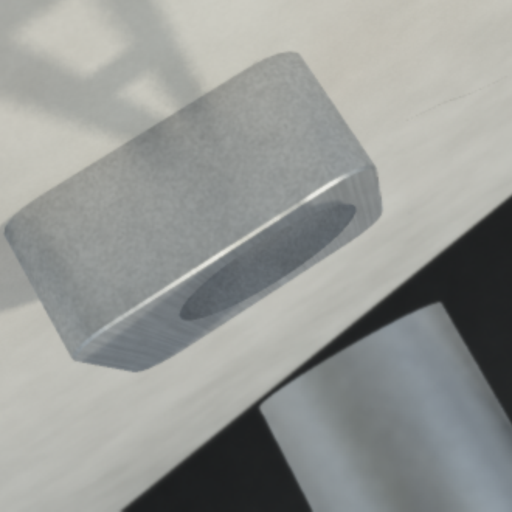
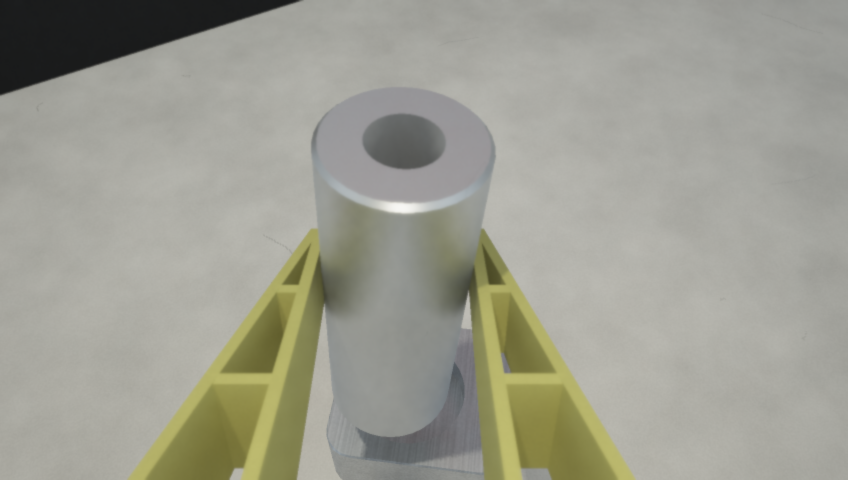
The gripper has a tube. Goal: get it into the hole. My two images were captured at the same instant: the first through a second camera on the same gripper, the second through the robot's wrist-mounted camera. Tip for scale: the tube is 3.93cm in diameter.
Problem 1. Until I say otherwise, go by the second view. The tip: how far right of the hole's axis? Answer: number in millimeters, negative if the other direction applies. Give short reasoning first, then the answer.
Tip at (390, 380), hole at (408, 389)
Gap along the axis ≈ 25.9 mm
Pushed straight in, it lands at (393, 414)
Its miss has a component of 17.0 px left
Scale that way ≈ 2.69 px/mm
Offset = 17.0 / 2.69 = 6.3 mm
So: -6.3
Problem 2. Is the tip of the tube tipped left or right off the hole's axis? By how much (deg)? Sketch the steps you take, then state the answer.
Tip at (390, 380)
50 mm back along its center line: (395, 294)
If it were straight, that would be at (384, 294)
The difference has a component of 11.0 px right
At about 3.61 px/mm, that's 11.0 / 3.61 = 3.0 mm
Its back end leans asin(3.0 / 50) = 3° that way, so its tip points left
So: Left, 3°
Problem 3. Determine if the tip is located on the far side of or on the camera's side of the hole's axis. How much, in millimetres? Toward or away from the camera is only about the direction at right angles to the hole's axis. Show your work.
The second view: tip at (390, 380), hole at (408, 389)
The first view: tip at (352, 355), hole at (270, 263)
Let g be the gap along the axis, d the offset away from the second view's camera, and s the offset to the right in the second view
s ≈ -6.3 mm
In the second view it looks 3.0 mm out along the axis: 0.46 g + 0.89 d + 0.02 s = 3.0
In the first view it looks 23.1 mm out along the axis: 0.98 g + 0.2 d + 0.05 s = 23.1
Solving: g = 25.9 mm, d = -9.9 mm
So: Camera's side, 9.9 mm
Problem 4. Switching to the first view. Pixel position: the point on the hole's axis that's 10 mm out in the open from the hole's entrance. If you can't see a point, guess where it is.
(295, 303)
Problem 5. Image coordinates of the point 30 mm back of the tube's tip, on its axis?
(432, 501)
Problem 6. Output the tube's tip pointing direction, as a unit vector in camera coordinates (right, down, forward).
[-0.49, -0.83, 0.25]
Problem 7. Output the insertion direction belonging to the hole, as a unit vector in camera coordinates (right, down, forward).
[-0.54, -0.80, 0.25]
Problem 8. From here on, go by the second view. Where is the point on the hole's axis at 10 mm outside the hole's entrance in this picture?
(408, 376)
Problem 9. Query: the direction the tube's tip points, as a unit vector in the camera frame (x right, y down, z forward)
[-0.06, 0.65, 0.76]
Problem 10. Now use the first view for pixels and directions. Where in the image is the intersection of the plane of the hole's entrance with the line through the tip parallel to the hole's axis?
(280, 242)
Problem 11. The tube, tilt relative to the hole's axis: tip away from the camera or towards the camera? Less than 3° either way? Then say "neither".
neither
